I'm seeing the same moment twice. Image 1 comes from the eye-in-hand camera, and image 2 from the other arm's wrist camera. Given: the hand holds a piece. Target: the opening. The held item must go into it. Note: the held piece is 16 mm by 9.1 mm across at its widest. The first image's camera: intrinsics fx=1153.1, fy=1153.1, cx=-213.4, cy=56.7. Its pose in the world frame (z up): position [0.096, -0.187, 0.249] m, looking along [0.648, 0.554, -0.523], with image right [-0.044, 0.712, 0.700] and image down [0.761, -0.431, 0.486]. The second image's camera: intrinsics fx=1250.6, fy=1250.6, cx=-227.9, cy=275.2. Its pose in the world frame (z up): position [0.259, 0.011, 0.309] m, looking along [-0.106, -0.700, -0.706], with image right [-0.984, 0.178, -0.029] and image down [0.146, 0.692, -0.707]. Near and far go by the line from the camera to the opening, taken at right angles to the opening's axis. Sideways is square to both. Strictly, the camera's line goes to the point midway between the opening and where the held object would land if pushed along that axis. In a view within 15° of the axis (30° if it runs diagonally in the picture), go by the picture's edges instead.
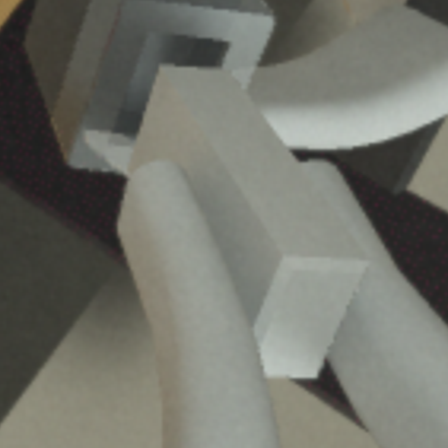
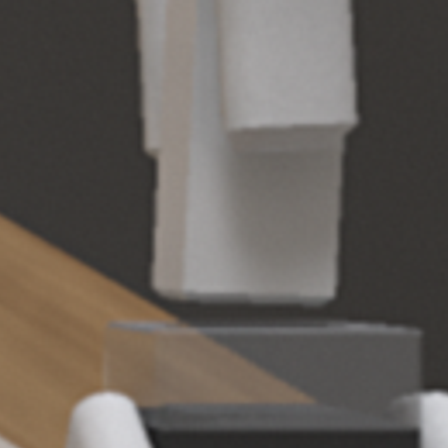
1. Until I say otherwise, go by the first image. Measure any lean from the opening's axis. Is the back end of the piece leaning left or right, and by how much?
Right, 3°
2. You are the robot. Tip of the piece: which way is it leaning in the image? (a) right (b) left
b
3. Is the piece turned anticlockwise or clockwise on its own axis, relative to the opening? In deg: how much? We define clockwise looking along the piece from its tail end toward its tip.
2° anticlockwise
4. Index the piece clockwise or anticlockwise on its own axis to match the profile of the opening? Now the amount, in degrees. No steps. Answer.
2° clockwise
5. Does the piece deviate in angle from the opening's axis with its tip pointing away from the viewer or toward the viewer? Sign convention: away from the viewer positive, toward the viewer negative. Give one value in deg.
0
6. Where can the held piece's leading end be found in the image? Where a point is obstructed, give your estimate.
[174, 116]
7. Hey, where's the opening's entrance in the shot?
[167, 94]
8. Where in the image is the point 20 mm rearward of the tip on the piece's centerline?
[234, 213]
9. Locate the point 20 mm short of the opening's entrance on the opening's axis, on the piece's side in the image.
[218, 191]
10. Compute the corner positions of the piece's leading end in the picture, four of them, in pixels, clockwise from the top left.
[162, 68], [217, 71], [186, 163], [133, 160]
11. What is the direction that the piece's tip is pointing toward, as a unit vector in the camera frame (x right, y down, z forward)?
[-0.05, -0.50, 0.86]
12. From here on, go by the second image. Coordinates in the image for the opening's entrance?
[253, 325]
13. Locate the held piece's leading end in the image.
[240, 300]
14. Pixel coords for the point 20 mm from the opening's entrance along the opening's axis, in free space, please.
[253, 140]
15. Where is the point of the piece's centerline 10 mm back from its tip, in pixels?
[245, 207]
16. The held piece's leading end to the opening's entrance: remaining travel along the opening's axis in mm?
2.7 mm
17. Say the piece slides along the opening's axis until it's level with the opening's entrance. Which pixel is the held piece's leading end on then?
[240, 325]
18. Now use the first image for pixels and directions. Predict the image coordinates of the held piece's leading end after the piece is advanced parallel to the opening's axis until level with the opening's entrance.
[168, 104]
